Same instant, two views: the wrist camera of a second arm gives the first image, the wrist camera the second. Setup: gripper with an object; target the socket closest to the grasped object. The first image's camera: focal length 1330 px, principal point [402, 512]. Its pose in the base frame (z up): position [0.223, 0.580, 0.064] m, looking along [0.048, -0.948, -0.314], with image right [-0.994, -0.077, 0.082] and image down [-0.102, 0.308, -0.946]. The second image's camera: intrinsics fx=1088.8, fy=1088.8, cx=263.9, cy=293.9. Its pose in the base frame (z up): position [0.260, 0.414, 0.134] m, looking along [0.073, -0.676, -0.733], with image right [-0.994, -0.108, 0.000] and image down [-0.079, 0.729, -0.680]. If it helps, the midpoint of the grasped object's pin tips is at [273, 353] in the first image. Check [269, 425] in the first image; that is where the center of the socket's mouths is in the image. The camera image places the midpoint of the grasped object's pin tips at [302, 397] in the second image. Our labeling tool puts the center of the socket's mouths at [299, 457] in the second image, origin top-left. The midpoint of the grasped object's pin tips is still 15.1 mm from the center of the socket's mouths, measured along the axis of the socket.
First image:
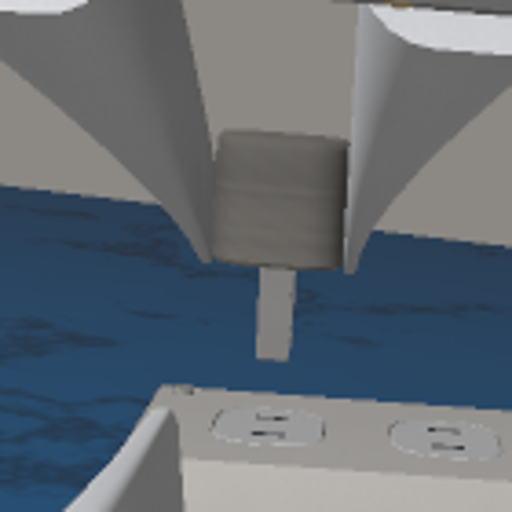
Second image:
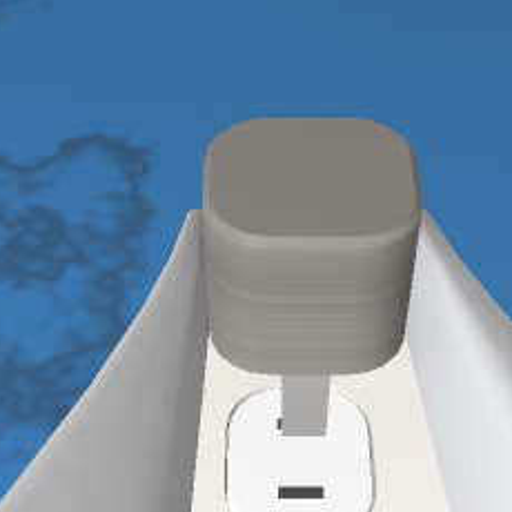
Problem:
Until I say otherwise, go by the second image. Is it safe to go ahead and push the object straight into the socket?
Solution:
Yes. It's lined up and straight, so guide it straight in.
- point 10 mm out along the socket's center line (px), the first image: [272, 378]
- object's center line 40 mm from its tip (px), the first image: [284, 149]
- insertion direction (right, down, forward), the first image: [-0.08, 0.95, 0.31]
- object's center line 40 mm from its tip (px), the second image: [311, 190]
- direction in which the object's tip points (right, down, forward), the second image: [0.00, 0.68, 0.73]
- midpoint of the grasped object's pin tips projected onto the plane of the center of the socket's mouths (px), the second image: [299, 457]
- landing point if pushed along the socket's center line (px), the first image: [270, 425]
